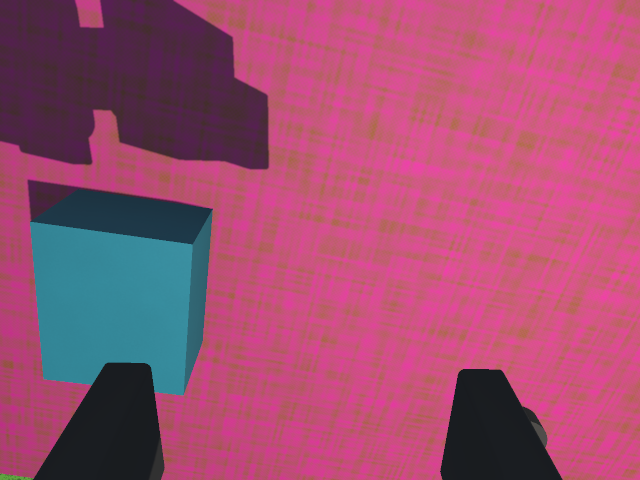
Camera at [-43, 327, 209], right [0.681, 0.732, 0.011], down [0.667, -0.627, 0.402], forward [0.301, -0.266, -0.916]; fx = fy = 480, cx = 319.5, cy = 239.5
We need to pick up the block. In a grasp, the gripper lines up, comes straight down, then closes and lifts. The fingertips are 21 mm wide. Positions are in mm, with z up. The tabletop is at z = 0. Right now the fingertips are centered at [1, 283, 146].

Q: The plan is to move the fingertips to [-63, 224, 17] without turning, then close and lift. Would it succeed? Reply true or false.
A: false

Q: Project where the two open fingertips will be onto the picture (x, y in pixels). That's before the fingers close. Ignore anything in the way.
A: [36, 173] and [159, 177]

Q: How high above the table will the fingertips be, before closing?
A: 17 mm
